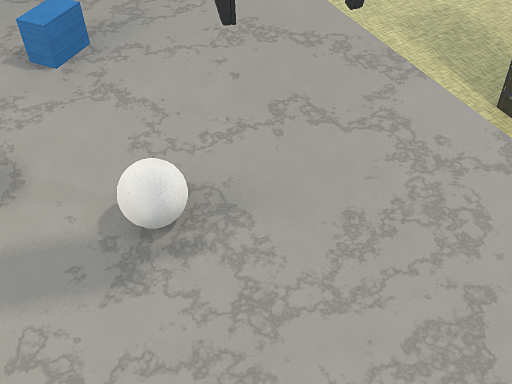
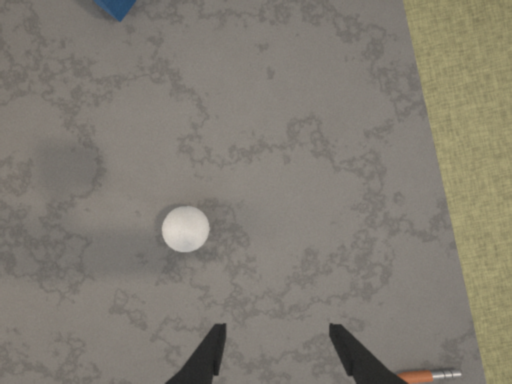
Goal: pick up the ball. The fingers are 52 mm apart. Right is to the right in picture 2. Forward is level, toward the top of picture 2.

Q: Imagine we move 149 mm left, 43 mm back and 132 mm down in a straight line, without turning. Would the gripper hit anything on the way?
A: No
